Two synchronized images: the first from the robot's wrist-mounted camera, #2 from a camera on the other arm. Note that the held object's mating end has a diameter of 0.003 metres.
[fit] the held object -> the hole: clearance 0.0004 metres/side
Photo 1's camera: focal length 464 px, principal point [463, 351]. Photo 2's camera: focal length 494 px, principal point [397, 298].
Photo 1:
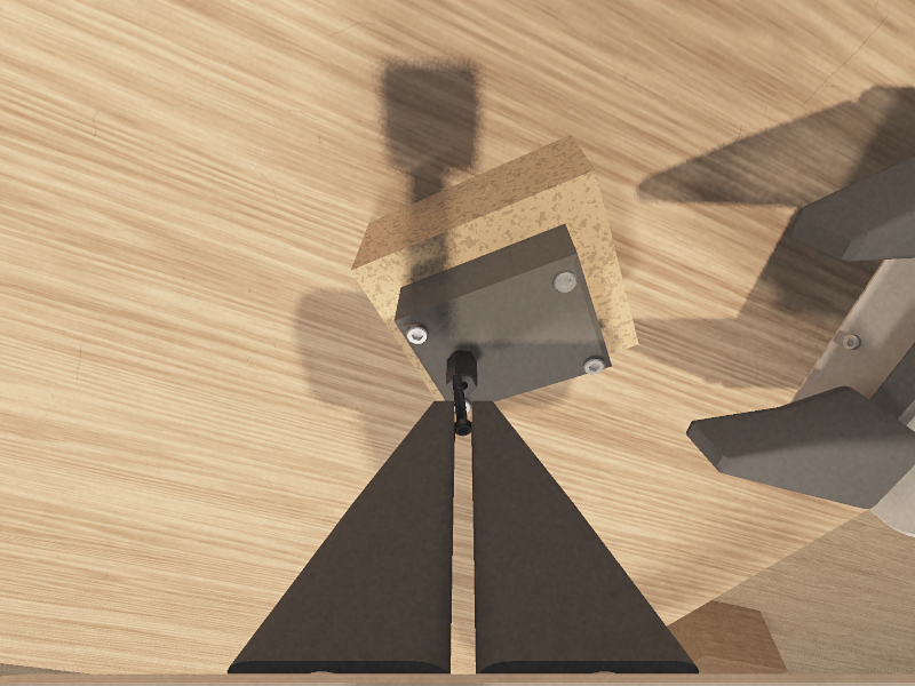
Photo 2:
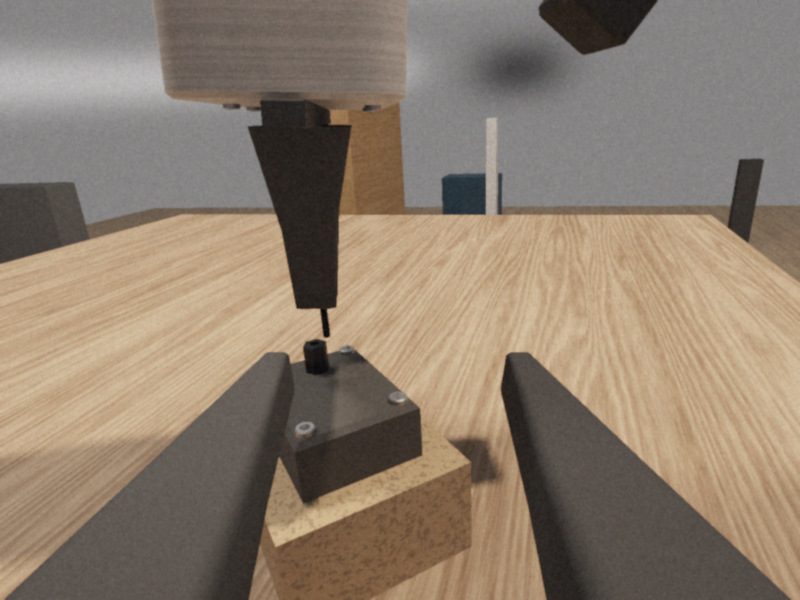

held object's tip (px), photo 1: [456, 377]
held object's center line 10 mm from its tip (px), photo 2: [324, 313]
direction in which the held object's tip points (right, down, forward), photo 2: [0.05, 0.90, 0.43]
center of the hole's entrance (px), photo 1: [461, 385]
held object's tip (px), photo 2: [327, 336]

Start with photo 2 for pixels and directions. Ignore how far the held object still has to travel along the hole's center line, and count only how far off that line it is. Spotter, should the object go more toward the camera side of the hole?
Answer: Yes

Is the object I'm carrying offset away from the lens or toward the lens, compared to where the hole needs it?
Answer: It's offset away from the lens.
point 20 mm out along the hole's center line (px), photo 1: [461, 437]
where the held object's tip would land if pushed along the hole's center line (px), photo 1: [456, 373]
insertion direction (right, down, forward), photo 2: [0.06, 0.94, 0.34]

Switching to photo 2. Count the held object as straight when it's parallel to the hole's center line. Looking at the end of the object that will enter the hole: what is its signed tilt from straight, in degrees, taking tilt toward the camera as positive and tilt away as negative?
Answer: -5°

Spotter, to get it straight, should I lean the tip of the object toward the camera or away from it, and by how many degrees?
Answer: Toward the camera, 5°
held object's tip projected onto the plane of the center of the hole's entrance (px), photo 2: [327, 340]

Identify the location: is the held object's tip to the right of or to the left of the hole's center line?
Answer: right

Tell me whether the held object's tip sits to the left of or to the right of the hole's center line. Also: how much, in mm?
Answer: 5.1 mm right
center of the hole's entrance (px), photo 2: [314, 343]
